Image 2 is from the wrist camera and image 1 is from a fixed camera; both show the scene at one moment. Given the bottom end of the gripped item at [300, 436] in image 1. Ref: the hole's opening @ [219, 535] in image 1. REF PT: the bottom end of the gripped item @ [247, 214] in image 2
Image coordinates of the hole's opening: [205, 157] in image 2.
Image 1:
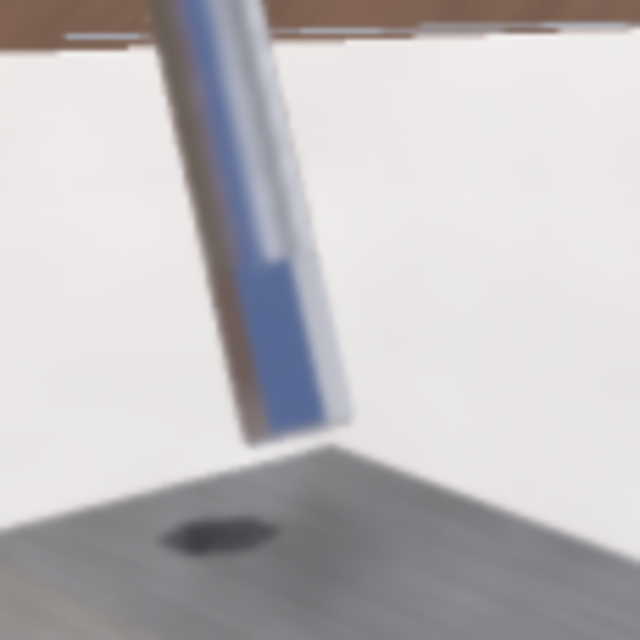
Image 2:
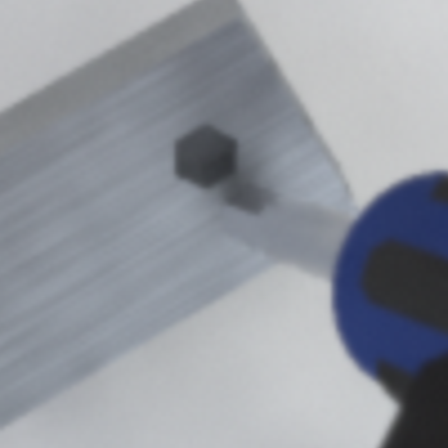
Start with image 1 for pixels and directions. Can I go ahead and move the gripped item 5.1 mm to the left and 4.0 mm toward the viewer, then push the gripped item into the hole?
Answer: No. Swing the gripped item's tail end 9° to the right and 18° toward the viewer, pivoting on its tip. Then make that move, and slide it straight in.
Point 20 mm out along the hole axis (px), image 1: [194, 191]
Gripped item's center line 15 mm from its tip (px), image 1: [244, 183]
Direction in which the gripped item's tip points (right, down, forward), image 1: [0.23, 0.96, -0.12]
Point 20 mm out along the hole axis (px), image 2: [218, 218]
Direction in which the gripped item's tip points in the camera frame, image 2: [-0.55, -0.05, 0.83]
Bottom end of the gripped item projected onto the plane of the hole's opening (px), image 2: [244, 201]
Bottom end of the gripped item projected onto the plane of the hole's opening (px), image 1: [305, 507]
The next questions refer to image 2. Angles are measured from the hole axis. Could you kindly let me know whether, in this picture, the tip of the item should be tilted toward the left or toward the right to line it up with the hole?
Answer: The tip should be tilted toward the right.
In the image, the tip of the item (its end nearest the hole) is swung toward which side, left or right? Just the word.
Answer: left
